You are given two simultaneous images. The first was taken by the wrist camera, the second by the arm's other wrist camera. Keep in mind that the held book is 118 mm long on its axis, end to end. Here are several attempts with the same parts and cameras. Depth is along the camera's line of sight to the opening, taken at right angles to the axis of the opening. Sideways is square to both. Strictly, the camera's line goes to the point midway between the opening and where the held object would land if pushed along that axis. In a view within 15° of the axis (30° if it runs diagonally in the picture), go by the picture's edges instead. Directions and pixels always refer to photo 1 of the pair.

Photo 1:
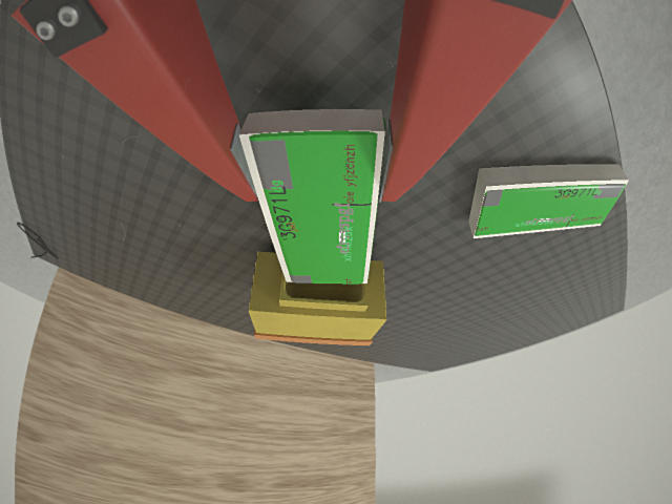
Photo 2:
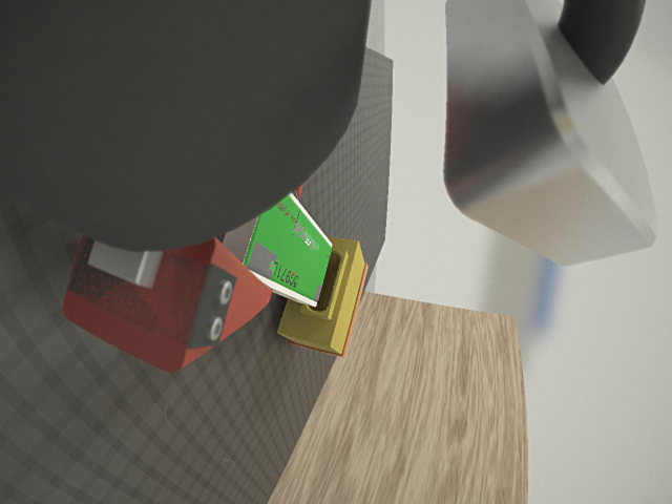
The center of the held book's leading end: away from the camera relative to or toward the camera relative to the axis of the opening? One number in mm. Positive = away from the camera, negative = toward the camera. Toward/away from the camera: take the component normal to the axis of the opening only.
+3.9
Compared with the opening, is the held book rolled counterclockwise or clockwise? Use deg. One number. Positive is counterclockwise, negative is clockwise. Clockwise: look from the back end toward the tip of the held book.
-1.0
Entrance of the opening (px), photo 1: (324,287)
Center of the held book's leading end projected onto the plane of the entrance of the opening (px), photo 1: (325,282)
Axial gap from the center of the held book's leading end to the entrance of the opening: 14.5 mm

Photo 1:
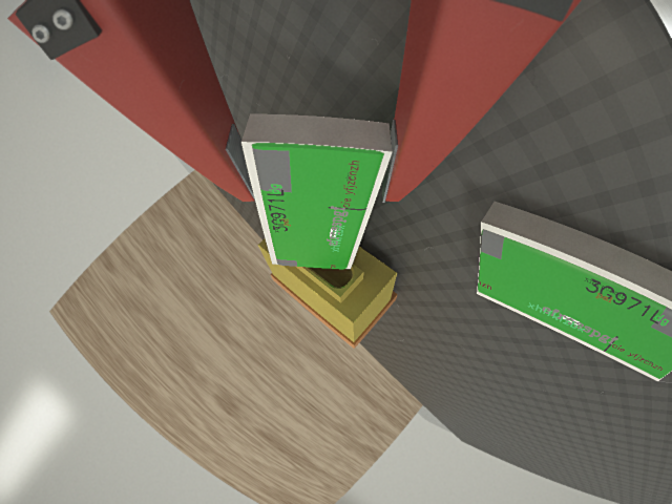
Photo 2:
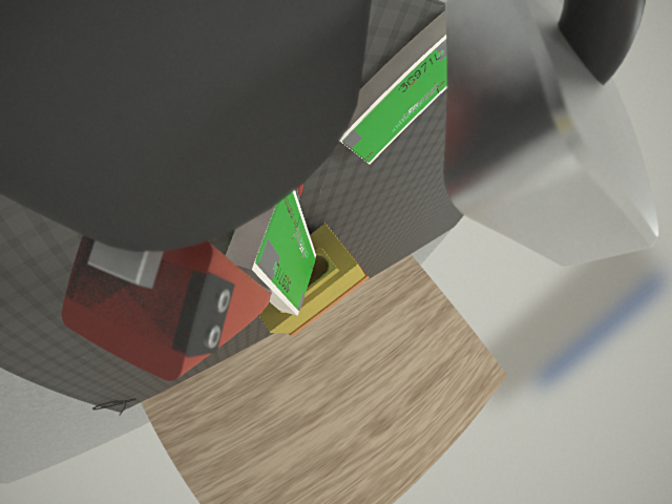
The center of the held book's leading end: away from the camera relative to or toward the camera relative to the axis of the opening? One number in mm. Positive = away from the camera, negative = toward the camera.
-1.6
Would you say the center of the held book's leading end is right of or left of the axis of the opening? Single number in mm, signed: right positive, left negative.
-3.9
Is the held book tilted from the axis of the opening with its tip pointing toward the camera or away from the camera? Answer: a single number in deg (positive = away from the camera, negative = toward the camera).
+8.7
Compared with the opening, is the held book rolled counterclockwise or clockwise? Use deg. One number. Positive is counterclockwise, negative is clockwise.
+39.7
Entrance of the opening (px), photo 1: (319,259)
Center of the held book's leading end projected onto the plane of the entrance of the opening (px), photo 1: (314,262)
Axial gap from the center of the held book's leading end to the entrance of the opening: 8.7 mm

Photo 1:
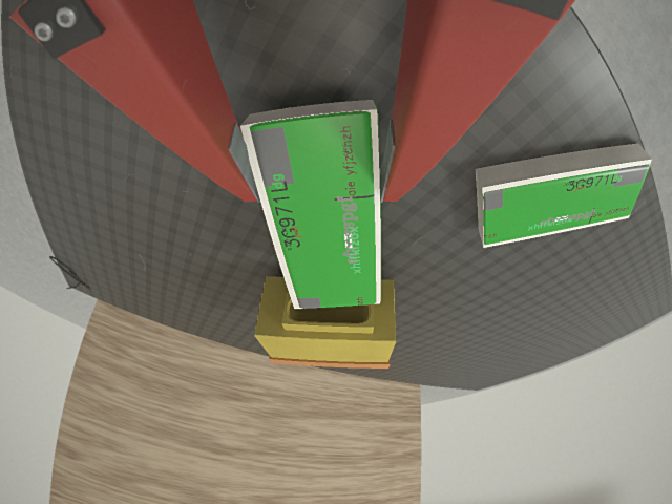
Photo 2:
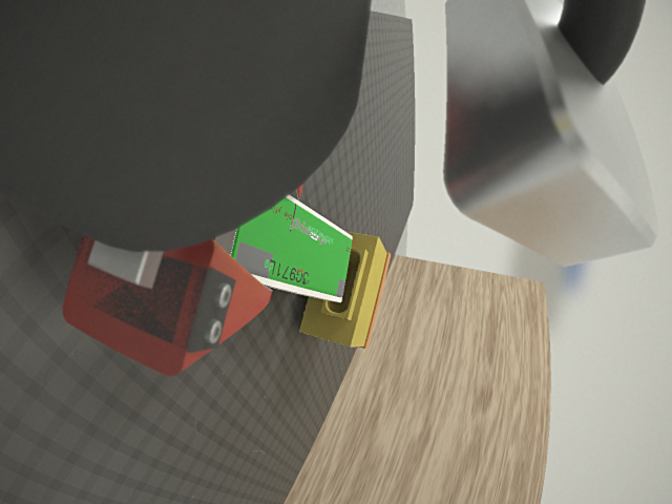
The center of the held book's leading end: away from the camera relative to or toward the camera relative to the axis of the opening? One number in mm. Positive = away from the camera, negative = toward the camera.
-0.9
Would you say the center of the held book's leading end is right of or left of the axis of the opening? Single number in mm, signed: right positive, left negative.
+7.1
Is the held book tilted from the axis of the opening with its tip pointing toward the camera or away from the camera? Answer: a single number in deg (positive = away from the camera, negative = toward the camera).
-11.1
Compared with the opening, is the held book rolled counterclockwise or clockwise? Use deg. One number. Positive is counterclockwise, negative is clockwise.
+3.9
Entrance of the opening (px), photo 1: (328,309)
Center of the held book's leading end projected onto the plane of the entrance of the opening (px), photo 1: (338,309)
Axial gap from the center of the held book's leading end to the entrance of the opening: 18.8 mm

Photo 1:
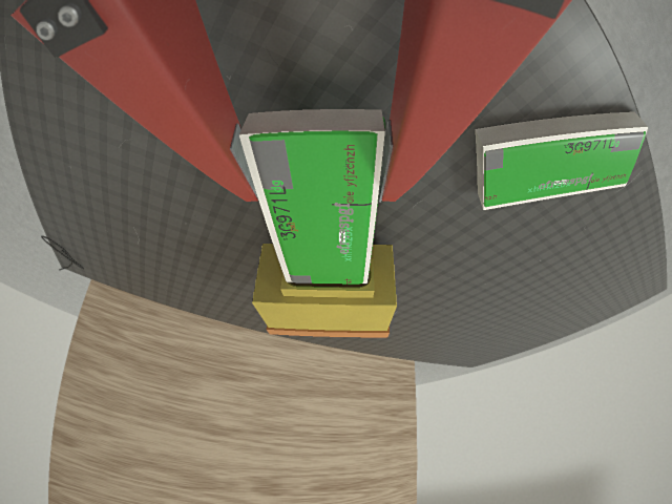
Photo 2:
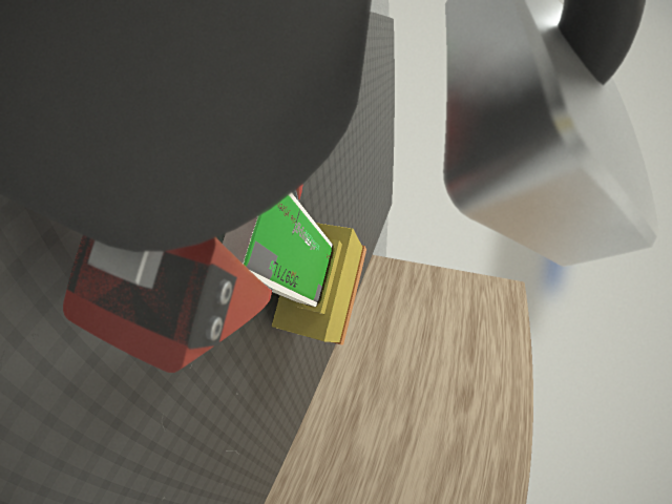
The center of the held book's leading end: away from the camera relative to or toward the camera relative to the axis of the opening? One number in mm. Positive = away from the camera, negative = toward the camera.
0.0
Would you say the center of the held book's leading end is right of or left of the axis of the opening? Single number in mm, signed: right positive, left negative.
0.0
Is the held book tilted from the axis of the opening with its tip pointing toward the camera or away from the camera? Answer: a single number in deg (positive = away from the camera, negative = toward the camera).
0.0
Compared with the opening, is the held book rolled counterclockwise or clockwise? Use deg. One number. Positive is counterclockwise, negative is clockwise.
0.0
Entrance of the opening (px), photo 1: (327,273)
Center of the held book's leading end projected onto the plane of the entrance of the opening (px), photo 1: (327,273)
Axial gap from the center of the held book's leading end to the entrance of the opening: 1.3 mm

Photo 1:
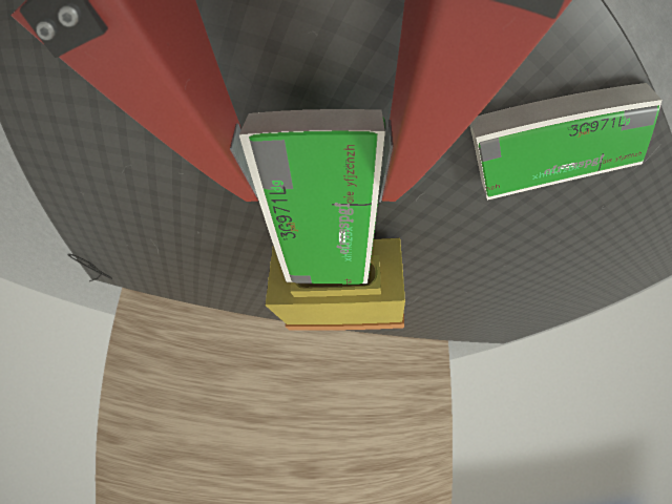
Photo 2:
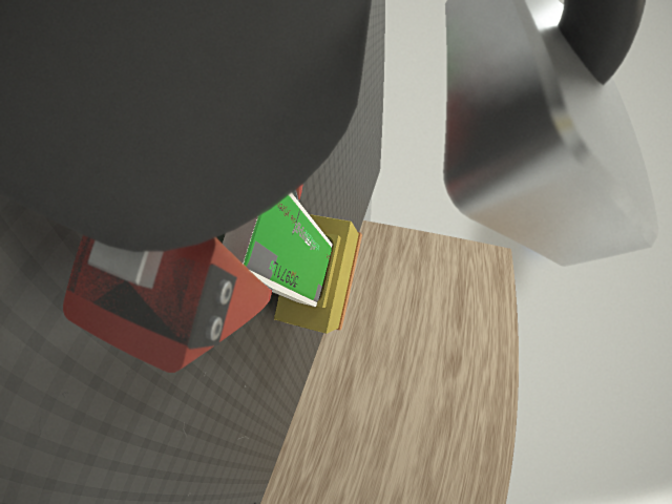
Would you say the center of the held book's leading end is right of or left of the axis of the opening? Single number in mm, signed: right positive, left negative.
-4.2
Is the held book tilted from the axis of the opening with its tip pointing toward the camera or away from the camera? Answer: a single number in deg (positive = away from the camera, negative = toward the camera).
-1.2
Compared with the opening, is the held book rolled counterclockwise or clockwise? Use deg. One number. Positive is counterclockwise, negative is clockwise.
0.0
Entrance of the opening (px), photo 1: (334,273)
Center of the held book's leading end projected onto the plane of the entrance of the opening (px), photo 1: (329,275)
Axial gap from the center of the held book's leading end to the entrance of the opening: 5.0 mm
